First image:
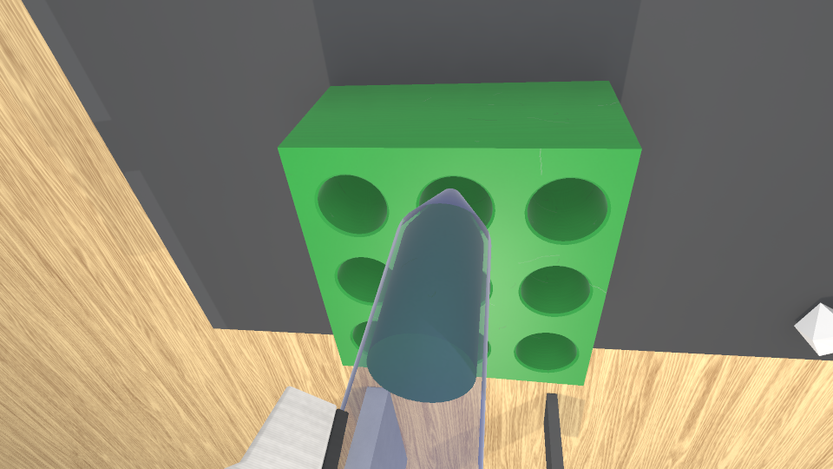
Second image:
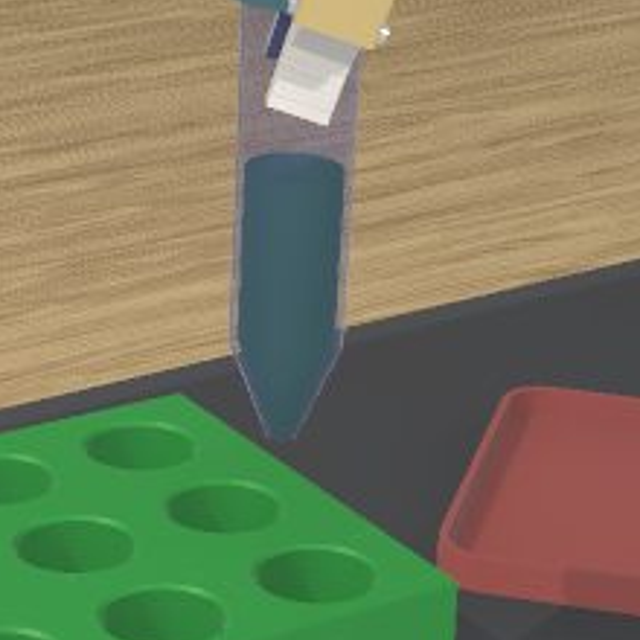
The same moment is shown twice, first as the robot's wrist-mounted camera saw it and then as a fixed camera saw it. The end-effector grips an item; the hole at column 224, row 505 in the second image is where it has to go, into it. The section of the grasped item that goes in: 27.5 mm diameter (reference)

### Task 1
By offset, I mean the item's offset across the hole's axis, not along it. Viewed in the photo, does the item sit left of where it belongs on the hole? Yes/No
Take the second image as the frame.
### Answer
No
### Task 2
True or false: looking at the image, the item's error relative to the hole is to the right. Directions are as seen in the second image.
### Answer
True
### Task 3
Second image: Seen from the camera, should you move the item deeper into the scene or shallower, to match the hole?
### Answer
Shallower
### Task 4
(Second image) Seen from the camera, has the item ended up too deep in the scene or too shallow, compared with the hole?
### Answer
Too deep
